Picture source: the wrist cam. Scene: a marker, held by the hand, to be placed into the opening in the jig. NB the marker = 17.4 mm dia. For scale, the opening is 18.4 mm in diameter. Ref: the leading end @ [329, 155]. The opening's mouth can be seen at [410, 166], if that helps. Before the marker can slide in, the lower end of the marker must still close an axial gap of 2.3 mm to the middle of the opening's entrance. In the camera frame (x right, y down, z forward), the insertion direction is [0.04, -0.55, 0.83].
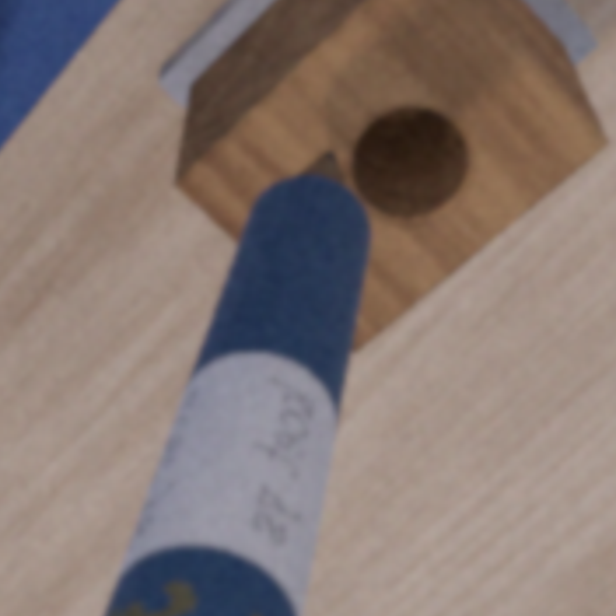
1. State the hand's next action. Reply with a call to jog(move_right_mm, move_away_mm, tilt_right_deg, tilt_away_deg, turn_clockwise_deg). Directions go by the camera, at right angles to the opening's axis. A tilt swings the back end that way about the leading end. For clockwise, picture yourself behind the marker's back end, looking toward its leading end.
jog(12.1, 4.4, 7, 2, 0)
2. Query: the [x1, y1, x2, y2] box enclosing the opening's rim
[351, 110, 469, 221]
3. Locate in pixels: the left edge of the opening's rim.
[351, 174]
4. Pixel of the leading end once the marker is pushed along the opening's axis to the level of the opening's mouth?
[329, 150]
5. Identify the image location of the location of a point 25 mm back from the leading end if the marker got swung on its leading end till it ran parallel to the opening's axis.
[333, 223]
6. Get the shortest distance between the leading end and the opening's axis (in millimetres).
12.9
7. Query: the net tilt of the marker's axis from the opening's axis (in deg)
7
